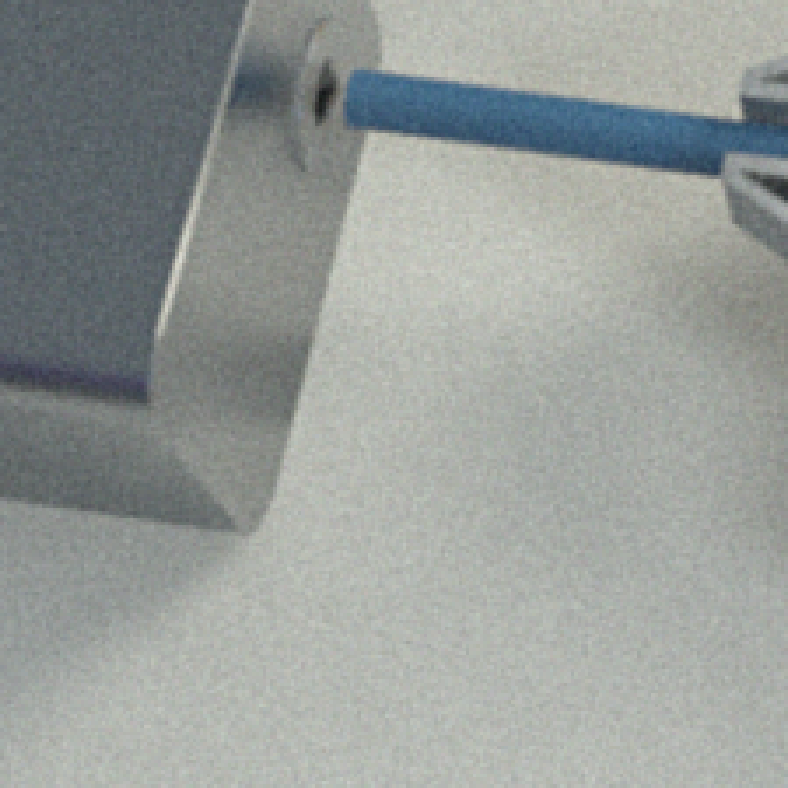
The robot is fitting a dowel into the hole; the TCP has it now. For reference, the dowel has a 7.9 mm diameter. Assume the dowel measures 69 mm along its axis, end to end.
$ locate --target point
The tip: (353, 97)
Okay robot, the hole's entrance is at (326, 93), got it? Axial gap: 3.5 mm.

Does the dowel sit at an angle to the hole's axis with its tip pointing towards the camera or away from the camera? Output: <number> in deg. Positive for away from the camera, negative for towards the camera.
0
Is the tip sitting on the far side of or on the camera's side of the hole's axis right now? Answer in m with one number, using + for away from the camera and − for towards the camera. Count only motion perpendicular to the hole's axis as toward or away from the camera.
0.0000
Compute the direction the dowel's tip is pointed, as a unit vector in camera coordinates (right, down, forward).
[-0.99, -0.13, 0.07]
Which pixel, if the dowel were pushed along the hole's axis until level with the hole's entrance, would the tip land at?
(326, 94)
